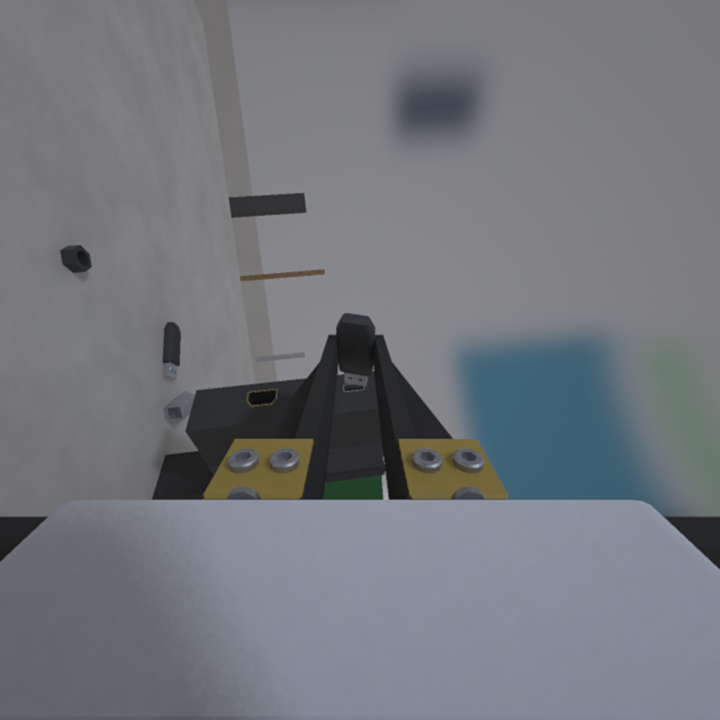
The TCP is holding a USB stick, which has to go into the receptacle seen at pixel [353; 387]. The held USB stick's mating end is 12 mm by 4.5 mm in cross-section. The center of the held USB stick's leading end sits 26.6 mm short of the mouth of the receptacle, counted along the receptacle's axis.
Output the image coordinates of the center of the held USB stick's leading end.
(356, 381)
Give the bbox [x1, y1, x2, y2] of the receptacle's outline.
[343, 383, 363, 391]
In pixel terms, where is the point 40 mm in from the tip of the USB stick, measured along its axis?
(355, 332)
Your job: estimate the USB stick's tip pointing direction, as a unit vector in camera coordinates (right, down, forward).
[0.00, 0.63, 0.78]
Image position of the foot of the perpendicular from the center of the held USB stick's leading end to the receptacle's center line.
(352, 358)
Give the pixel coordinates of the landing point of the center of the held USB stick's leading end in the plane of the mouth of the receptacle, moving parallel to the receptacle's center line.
(356, 410)
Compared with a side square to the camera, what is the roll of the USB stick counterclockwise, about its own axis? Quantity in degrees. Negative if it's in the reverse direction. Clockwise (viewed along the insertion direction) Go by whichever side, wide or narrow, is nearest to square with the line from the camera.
-12
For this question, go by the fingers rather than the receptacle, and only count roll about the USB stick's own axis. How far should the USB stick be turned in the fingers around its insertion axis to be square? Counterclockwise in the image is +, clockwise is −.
12°
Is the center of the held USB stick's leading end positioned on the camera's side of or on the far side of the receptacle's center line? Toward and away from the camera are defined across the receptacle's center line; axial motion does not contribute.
camera's side
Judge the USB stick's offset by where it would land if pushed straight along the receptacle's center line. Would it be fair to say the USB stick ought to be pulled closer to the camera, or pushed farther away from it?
pushed
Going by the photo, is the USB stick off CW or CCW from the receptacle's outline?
It's off 19° CW.
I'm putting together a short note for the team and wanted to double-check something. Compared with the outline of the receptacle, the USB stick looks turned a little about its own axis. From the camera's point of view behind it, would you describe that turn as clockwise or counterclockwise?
Clockwise
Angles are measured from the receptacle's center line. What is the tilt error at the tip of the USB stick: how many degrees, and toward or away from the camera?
7° away from the camera
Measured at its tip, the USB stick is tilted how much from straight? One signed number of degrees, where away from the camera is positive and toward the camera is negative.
+7°
